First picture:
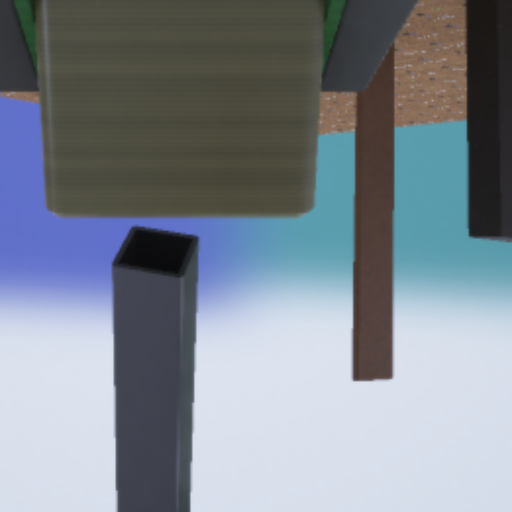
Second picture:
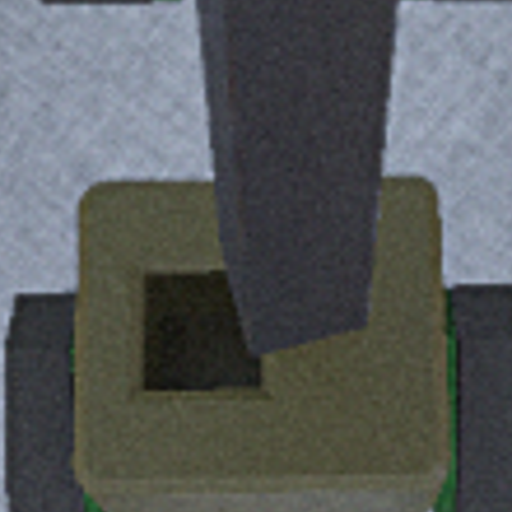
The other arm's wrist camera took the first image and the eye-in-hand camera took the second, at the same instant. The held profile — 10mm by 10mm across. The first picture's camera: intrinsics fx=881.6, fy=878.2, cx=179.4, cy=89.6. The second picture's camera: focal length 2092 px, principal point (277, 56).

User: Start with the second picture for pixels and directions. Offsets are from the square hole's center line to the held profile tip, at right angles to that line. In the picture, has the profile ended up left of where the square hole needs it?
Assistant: No

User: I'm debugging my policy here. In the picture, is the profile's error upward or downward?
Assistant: Upward

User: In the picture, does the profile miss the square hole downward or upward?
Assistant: It misses upward in the picture.

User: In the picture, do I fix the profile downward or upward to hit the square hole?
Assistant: Fix it downward in the picture.

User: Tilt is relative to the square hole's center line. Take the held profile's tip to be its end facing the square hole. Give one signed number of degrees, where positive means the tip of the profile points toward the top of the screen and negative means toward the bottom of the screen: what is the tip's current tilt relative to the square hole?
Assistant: -6.6

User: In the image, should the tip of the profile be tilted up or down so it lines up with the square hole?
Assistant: up

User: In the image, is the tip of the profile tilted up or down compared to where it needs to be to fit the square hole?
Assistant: down

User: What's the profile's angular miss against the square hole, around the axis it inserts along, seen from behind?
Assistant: 14.4 degrees counterclockwise

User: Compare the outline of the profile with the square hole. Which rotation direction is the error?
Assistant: Counterclockwise

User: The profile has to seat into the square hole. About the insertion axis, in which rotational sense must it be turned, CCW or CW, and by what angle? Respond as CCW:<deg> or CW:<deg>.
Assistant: CW:14.4
